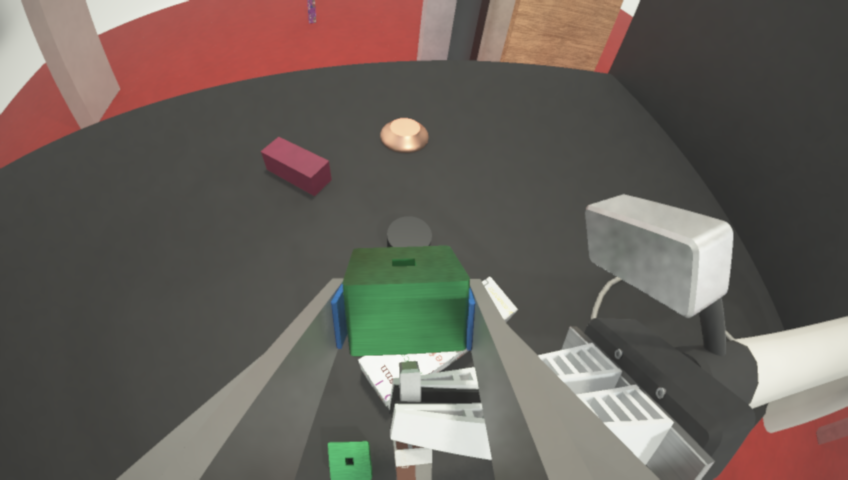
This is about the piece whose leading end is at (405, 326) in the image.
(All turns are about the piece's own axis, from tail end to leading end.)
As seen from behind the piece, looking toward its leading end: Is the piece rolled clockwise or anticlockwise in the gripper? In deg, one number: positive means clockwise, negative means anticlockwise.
-5.9
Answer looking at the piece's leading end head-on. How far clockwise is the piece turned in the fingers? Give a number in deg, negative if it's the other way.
5.9
